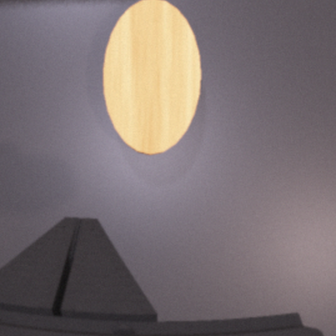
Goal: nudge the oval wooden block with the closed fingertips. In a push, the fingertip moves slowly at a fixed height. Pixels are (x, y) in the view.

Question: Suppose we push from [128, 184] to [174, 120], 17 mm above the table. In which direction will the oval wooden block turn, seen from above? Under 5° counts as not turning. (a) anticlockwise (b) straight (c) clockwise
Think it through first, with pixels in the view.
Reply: In the view, it goes mostly up.
The center of mass is at [151, 77].
The push's line passes right of the center of mass.
Pushing up, right of the center of mass, turns it counterclockwise.
Answer: a
